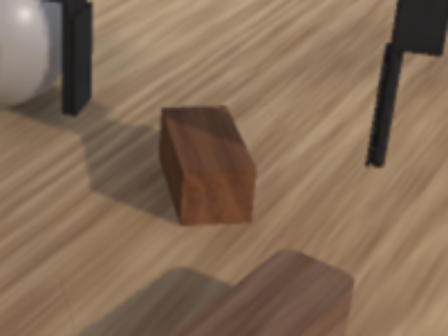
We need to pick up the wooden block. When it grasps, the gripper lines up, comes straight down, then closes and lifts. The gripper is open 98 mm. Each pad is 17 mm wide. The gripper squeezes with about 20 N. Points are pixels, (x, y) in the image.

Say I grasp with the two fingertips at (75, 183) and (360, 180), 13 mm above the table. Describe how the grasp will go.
It's held firmly, and lifts cleanly.
